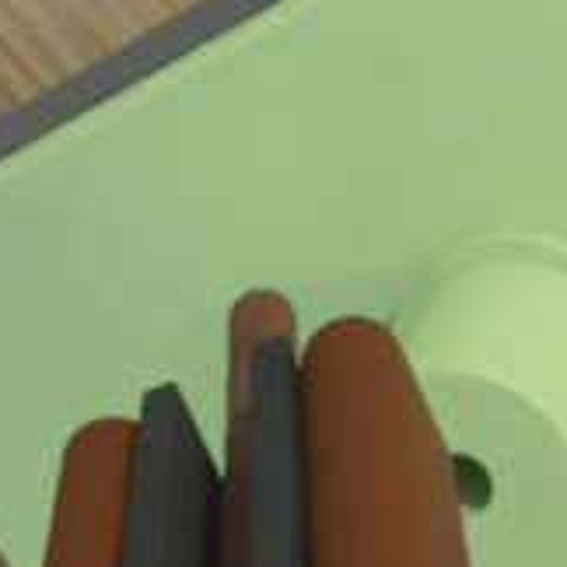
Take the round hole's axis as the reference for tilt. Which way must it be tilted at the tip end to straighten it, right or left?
right
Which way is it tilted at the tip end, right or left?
left
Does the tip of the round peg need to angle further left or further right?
Further right
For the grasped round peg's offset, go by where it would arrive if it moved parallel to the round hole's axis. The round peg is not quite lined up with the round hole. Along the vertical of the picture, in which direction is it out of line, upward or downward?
Upward
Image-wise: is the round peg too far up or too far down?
Too far up
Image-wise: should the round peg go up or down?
Down
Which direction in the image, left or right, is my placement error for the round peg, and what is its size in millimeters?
Left, 14.1 mm
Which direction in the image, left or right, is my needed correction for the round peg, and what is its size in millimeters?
Right, 14.1 mm
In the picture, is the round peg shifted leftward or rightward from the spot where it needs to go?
It's shifted leftward.
